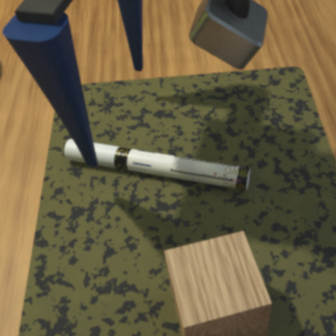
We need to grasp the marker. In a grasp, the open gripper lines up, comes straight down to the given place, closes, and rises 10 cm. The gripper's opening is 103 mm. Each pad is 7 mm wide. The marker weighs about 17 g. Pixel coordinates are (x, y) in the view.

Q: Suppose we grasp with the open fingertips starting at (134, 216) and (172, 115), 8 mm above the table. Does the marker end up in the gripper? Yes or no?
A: Yes
